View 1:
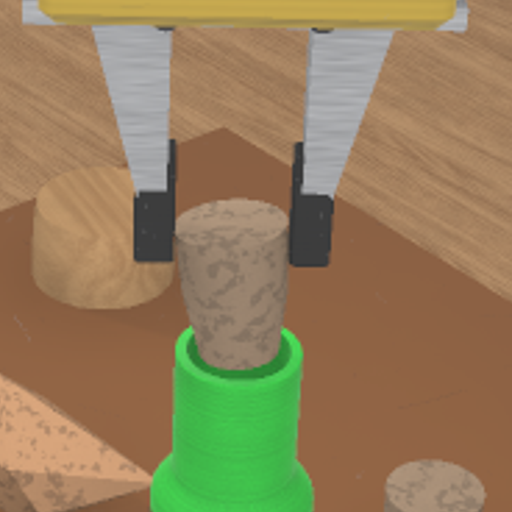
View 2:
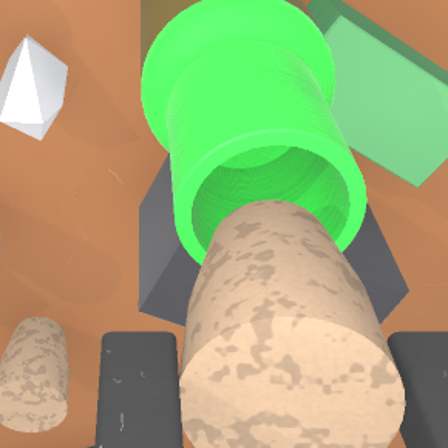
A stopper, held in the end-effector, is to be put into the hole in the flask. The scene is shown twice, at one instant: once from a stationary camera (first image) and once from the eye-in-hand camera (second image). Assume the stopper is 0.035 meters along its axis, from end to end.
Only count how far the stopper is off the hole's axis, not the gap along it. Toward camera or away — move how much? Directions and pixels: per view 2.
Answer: 5 mm toward the camera.
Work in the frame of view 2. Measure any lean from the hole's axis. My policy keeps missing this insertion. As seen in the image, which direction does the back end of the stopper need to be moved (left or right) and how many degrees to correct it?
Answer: Right, 4 degrees
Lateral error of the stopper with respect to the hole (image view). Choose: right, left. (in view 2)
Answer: Left
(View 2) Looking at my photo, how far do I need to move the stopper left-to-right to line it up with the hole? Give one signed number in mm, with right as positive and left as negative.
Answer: +2 mm
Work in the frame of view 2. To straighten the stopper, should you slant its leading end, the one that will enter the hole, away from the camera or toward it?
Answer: toward
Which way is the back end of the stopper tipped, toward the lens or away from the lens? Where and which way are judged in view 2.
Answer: Toward the lens
